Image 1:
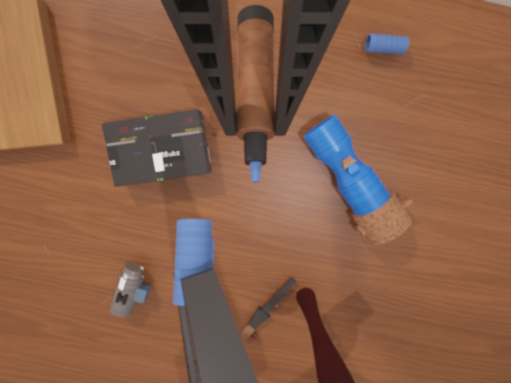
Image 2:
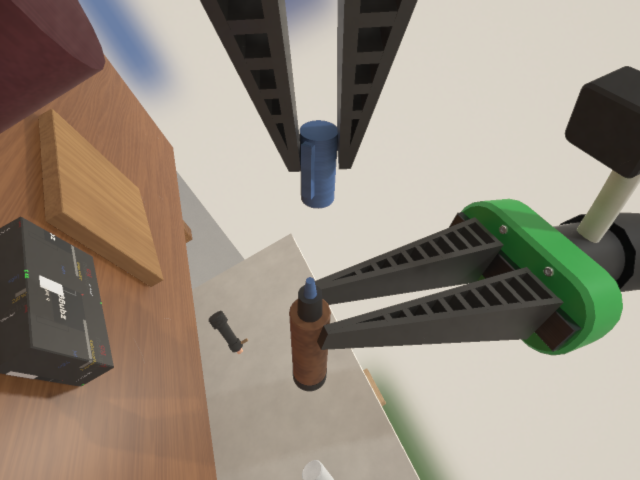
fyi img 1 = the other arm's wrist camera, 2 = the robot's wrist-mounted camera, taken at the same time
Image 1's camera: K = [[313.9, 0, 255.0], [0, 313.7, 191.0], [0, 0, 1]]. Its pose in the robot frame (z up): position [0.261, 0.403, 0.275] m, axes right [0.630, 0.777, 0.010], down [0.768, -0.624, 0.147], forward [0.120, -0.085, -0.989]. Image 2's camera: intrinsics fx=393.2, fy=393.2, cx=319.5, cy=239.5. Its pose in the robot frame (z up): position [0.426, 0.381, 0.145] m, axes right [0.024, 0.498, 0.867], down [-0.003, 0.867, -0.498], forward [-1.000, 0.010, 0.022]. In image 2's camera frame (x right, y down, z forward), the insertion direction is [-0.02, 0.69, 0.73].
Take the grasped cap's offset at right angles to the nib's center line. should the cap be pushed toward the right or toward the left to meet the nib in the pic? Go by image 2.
toward the left
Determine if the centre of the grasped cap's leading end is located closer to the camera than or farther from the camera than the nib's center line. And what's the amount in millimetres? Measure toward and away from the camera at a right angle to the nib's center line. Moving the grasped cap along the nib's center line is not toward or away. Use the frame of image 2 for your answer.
farther, 27 mm
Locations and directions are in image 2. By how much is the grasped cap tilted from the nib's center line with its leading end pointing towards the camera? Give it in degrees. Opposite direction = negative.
0
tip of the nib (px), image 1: (255, 181)
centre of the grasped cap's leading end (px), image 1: (194, 220)
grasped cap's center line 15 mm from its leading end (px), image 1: (193, 260)
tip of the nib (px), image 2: (310, 280)
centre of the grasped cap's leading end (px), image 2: (317, 198)
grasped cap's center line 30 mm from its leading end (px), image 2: (319, 130)
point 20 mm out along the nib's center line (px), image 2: (310, 245)
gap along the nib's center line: 19 mm
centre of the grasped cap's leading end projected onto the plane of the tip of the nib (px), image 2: (316, 231)
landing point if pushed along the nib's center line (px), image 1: (196, 174)
